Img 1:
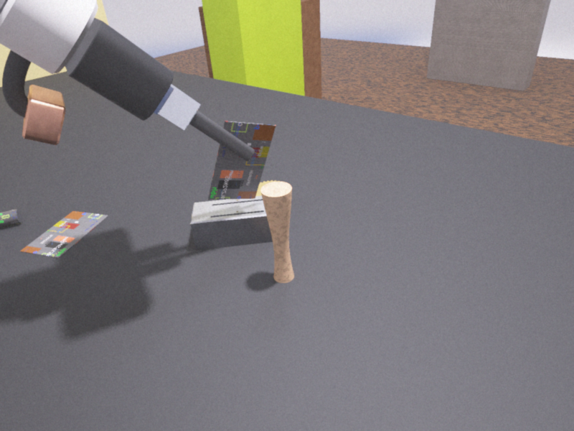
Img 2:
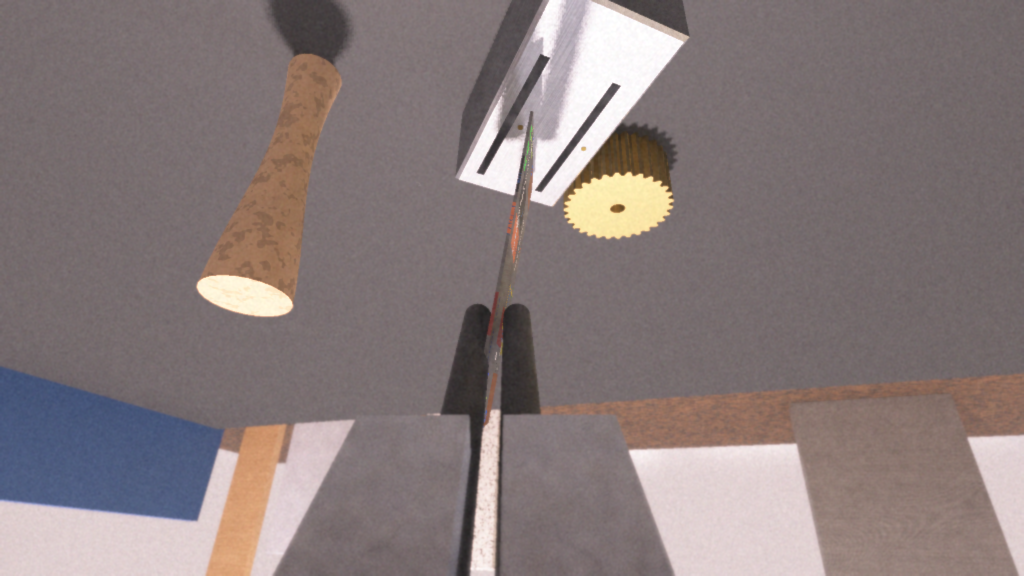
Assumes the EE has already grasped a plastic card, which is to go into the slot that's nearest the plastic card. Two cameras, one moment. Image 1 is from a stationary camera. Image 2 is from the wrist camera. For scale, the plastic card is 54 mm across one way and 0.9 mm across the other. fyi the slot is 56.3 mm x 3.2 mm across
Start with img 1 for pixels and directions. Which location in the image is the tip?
(232, 199)
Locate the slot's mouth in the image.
(237, 213)
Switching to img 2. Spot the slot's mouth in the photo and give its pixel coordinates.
(508, 122)
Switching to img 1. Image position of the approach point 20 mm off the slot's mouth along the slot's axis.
(234, 197)
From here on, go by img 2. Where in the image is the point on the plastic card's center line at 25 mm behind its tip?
(517, 229)
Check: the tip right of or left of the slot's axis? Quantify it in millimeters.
8.0 mm right
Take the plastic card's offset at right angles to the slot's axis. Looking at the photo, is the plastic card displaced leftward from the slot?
No
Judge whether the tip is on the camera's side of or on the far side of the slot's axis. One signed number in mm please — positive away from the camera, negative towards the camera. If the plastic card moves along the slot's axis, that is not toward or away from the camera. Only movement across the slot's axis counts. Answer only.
-0.7
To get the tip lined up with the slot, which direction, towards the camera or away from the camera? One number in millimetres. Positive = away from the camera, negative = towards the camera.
0.7
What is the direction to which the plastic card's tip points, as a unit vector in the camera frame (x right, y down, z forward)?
[0.18, -0.97, 0.18]
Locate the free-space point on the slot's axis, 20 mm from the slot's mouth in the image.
(505, 169)
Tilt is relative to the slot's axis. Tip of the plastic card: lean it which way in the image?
Left
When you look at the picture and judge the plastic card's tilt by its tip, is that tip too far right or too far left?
The tip is too far right.
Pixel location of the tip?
(531, 155)
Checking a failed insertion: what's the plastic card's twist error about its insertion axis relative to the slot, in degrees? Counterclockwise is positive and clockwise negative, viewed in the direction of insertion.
22.7°
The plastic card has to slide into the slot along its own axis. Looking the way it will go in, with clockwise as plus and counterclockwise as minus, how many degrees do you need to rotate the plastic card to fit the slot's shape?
+22.7°
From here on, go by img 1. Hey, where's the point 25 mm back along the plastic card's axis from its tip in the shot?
(237, 178)
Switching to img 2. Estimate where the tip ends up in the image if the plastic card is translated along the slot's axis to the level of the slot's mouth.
(532, 122)
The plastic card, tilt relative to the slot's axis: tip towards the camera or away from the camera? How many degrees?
18.0° towards
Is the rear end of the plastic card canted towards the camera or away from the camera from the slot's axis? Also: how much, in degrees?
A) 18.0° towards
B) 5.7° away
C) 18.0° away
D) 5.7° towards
C
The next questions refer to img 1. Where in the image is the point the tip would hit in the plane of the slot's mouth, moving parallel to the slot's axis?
(233, 210)
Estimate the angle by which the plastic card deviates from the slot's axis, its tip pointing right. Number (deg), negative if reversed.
-19.6
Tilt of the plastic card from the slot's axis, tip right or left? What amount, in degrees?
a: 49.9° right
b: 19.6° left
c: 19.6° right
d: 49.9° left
b
